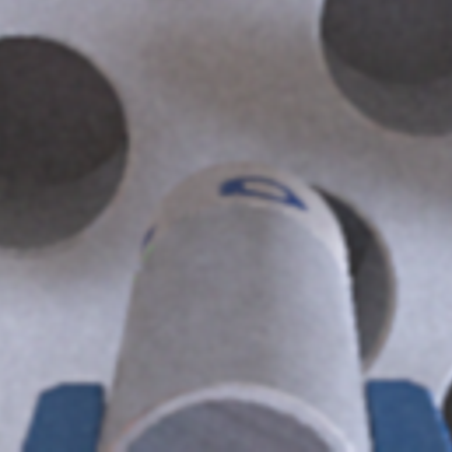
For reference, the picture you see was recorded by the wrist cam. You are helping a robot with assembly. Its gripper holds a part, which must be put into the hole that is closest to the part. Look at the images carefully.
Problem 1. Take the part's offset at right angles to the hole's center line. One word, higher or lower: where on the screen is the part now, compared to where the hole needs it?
higher

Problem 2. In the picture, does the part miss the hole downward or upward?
It misses upward in the picture.

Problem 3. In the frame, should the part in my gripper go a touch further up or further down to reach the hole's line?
down

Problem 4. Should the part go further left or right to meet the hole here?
right
